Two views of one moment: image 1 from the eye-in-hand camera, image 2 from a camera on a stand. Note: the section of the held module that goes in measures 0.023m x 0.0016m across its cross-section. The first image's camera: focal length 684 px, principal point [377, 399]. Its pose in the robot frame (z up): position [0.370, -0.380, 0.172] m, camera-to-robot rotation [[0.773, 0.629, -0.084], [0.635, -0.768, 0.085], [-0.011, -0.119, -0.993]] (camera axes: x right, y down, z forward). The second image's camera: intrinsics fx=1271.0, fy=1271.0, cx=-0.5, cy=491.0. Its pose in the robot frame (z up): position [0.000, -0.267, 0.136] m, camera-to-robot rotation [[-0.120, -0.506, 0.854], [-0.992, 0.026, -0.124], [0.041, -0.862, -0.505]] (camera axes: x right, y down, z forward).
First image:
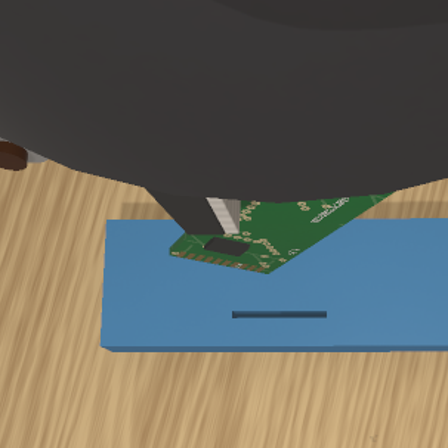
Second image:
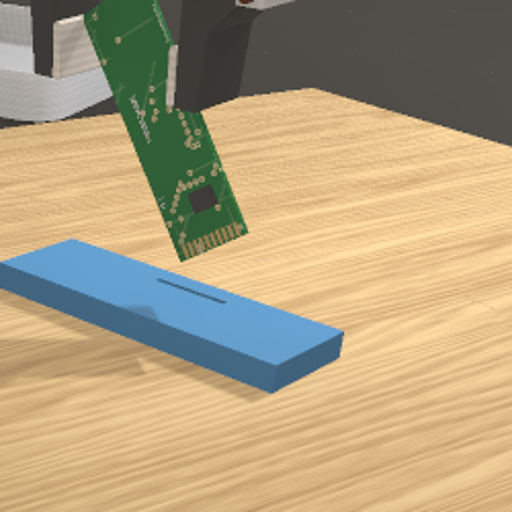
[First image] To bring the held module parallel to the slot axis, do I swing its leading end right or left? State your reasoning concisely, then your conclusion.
Leading end at [220, 262]
30 mm back along its center line: [279, 215]
If it were straight, that would be at [180, 208]
The difference has a component of 92.4 px right
At about 5.46 px/mm, that's 92.4 / 5.46 = 16.9 mm
Its top leans asin(16.9 / 30) = 34° that way, so its leading end points left
So: Right

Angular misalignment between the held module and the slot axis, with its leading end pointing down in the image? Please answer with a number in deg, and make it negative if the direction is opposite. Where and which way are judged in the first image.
2

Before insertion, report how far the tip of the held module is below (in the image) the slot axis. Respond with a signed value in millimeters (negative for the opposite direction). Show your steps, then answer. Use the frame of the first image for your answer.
Leading end at [220, 262], slot at [279, 314]
Gap along the axis ≈ 17.2 mm
Pushed straight in, it lands at [237, 284]
Its miss has a component of 30.5 px up in the image
Scale that way ≈ 3.94 px/mm
Offset = 30.5 / 3.94 = 7.7 mm
So: -7.7

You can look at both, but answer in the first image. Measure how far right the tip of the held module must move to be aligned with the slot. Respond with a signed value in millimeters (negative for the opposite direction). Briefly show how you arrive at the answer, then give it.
Leading end at [220, 262], slot at [279, 314]
Gap along the axis ≈ 17.2 mm
Pushed straight in, it lands at [237, 284]
Its miss has a component of 43.2 px left
Scale that way ≈ 4.05 px/mm
Offset = 43.2 / 4.05 = 10.7 mm
So: 10.7
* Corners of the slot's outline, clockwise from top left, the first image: [232, 310], [326, 310], [326, 318], [232, 318]
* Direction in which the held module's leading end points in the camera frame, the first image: [-0.55, 0.13, 0.82]
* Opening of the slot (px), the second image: [191, 291]
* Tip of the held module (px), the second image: [214, 248]
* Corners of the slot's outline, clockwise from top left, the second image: [155, 280], [159, 278], [227, 302], [223, 304]
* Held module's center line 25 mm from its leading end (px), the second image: [178, 158]
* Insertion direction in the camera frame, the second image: [-0.04, 0.86, 0.50]
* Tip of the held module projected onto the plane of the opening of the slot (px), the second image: [206, 309]

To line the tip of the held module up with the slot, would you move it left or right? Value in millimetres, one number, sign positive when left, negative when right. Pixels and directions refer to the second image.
4.7

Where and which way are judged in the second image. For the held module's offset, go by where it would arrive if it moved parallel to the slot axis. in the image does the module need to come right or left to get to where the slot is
left
